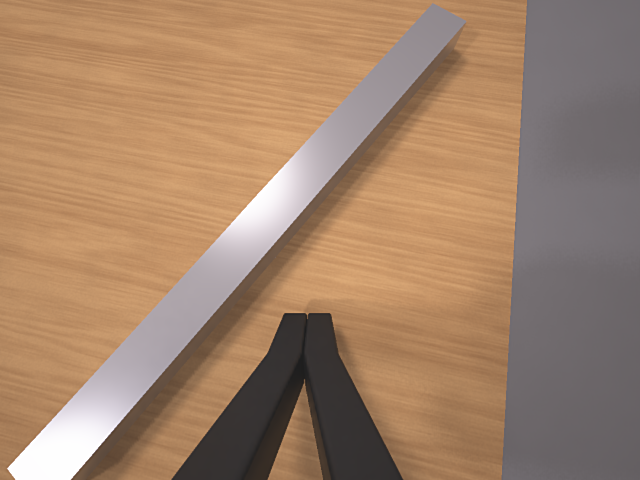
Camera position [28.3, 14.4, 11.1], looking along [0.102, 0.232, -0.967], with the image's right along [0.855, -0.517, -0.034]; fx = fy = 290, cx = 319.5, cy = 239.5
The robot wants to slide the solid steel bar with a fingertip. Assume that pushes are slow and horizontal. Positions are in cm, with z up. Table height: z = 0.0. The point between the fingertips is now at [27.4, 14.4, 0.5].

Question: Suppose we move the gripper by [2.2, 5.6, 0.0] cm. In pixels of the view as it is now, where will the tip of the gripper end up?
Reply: [284, 174]

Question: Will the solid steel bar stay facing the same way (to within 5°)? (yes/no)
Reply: yes
